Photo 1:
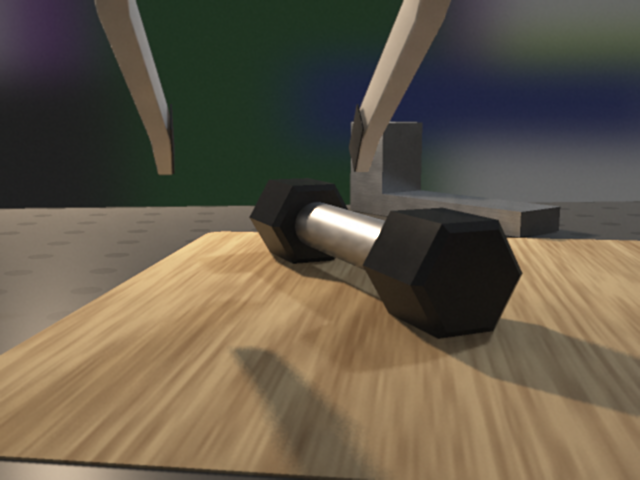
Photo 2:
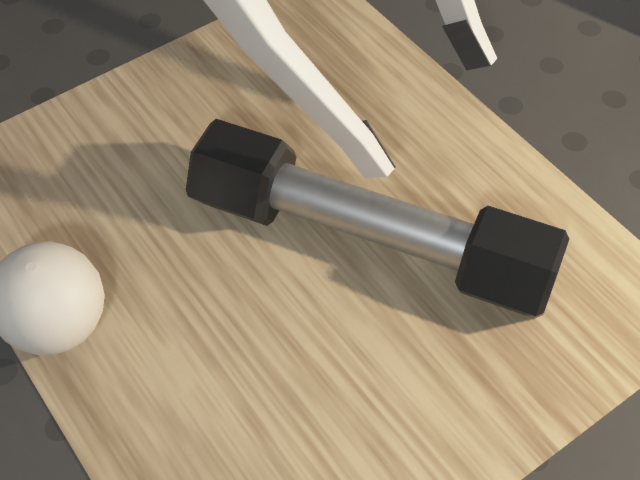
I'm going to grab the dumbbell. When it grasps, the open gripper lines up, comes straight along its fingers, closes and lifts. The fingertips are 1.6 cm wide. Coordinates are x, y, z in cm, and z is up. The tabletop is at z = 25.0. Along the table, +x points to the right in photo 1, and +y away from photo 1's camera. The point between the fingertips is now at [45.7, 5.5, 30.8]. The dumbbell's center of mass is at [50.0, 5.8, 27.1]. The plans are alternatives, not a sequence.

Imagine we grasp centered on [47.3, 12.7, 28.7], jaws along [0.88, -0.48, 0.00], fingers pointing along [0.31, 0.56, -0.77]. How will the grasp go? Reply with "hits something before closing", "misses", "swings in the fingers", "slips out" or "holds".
slips out

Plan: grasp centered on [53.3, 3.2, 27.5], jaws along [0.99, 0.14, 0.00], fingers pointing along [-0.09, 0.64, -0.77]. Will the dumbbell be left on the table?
Yes

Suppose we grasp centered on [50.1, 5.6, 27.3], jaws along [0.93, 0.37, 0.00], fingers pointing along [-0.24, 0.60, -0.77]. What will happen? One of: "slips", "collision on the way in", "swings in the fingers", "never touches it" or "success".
success

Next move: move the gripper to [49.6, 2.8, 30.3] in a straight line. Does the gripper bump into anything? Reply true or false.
false

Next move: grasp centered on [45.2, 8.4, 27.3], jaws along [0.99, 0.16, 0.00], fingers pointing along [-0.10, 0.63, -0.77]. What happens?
A finger hits the dumbbell on the way in.

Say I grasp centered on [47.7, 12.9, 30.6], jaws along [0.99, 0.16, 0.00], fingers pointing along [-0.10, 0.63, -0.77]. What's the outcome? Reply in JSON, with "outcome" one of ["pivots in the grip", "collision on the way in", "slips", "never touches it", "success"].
{"outcome": "never touches it"}

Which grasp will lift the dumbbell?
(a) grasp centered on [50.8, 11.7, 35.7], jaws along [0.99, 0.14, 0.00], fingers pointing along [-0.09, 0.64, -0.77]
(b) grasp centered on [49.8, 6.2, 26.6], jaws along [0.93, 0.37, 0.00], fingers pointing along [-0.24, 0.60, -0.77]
(b)

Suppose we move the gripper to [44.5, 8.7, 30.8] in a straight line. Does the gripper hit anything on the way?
No

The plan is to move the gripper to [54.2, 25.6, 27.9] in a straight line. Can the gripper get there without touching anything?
No
